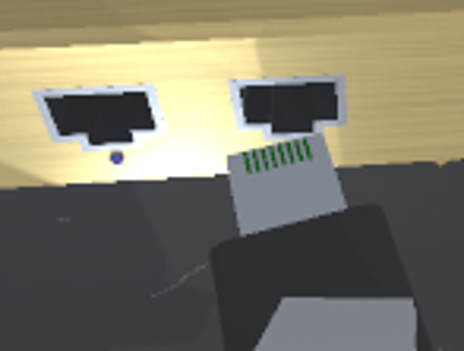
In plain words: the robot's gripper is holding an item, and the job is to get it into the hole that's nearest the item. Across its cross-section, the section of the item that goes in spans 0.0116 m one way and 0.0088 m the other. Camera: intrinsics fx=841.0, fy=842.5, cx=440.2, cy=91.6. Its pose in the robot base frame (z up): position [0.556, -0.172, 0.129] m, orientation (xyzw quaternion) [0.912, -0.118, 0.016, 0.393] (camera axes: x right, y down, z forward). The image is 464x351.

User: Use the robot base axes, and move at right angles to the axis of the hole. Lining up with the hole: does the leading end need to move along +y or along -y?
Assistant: -y
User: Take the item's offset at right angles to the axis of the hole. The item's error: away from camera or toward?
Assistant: Toward the camera.
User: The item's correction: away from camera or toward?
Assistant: Away from the camera.
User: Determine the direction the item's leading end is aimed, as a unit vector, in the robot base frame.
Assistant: [-0.21, -0.01, -0.98]
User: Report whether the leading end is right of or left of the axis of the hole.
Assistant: left
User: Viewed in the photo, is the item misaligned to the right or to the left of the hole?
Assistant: Left
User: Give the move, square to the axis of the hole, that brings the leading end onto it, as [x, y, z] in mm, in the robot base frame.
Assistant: [0.7, -2.2, 0.0]
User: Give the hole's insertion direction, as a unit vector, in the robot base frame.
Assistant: [0.00, 0.00, -1.00]
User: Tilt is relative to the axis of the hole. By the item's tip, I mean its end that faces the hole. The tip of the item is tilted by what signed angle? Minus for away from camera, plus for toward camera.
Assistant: -4°
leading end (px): (277, 161)
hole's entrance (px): (289, 103)
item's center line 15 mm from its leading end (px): (303, 259)
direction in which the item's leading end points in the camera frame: [-0.32, -0.65, 0.69]
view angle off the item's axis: 47 degrees
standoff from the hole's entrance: 11.4 mm
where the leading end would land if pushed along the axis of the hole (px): (279, 93)
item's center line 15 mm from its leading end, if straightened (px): (276, 268)
